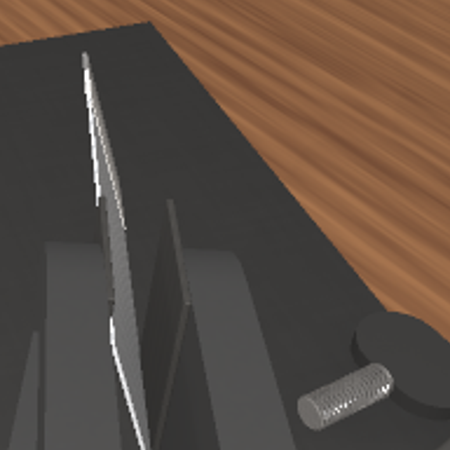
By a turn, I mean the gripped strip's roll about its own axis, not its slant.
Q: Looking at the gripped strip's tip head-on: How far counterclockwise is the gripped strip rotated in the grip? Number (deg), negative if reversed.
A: -18
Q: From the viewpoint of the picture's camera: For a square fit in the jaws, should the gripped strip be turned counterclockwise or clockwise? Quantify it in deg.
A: clockwise, 18°
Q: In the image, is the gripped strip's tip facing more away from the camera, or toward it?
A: away
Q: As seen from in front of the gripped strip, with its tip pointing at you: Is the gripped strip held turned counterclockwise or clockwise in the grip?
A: clockwise
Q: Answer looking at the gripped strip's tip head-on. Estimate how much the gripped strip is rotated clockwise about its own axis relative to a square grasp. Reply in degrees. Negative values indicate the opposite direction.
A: 18
